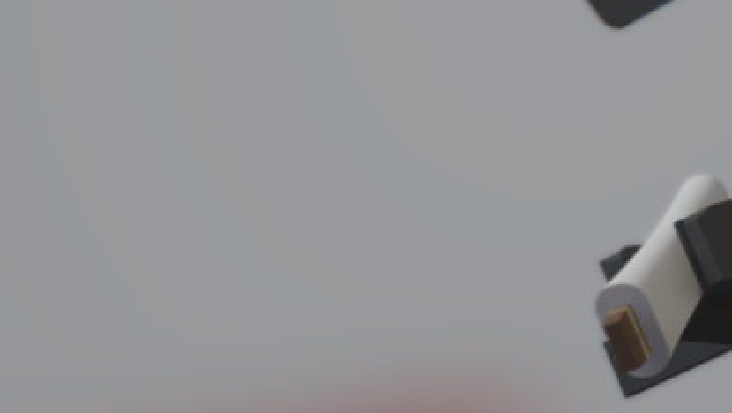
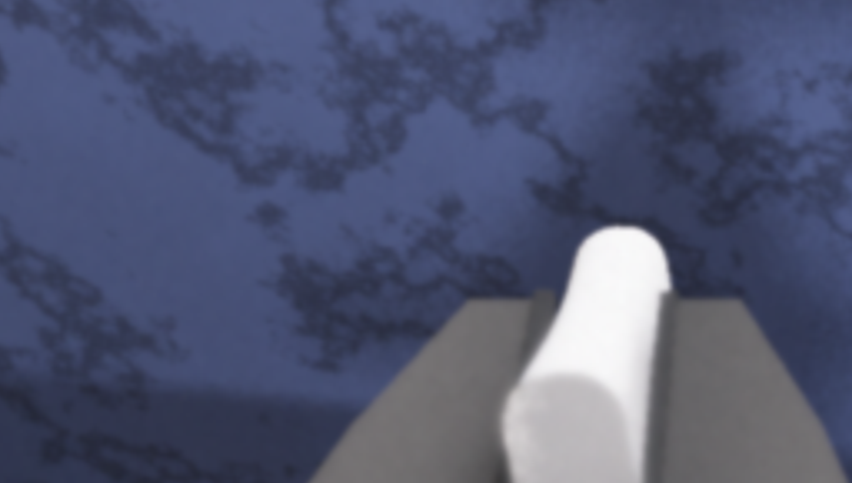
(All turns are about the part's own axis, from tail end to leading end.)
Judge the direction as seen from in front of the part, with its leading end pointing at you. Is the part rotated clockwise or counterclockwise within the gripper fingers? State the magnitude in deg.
clockwise, 8.3°
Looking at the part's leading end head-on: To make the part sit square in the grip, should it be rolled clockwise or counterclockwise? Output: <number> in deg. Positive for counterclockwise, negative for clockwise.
+8.3
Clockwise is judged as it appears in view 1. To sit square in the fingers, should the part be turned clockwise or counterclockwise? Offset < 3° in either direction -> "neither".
counterclockwise
